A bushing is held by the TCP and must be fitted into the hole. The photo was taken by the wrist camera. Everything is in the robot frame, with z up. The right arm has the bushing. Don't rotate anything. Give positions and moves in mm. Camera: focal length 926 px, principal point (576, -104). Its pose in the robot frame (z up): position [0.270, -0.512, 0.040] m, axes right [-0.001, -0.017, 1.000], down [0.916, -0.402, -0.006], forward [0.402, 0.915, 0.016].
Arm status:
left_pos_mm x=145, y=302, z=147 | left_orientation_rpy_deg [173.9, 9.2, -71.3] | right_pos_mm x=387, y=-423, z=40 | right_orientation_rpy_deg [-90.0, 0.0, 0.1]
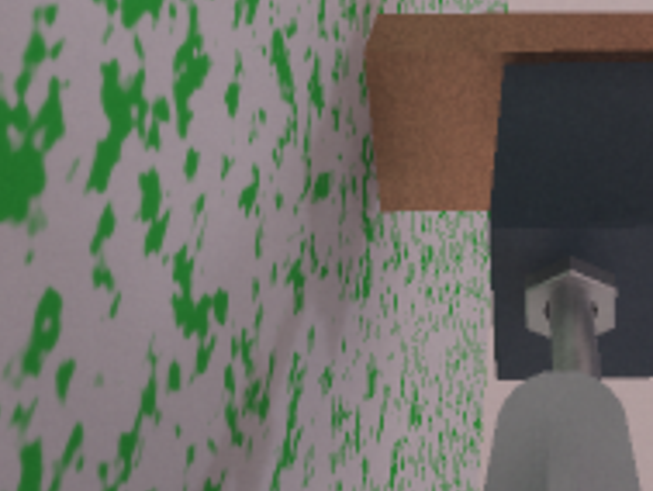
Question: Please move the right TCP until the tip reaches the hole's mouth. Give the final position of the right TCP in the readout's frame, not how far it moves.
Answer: x=390, y=-422, z=40
